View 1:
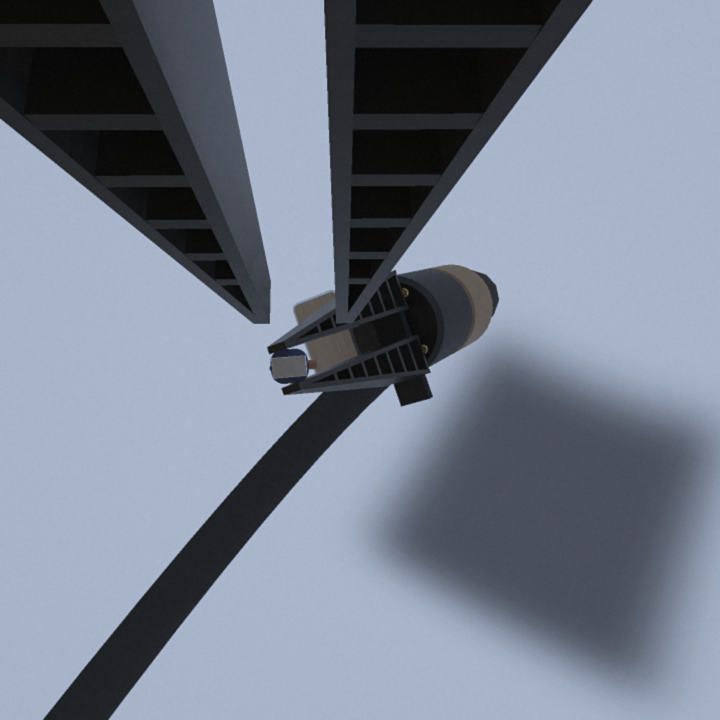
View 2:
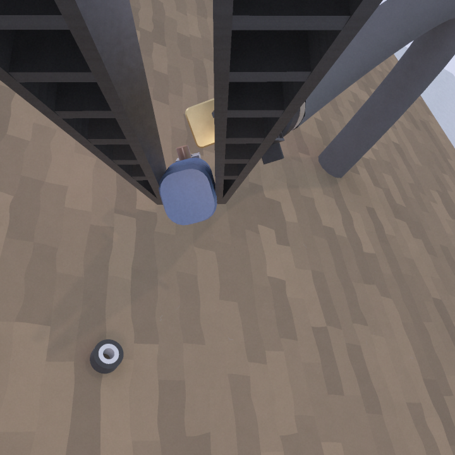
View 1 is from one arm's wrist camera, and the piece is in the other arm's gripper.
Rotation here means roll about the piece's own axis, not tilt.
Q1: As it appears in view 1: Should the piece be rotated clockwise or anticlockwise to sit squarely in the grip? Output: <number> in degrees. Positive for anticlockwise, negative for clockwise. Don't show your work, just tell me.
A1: 15

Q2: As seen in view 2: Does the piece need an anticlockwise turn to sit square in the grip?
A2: No
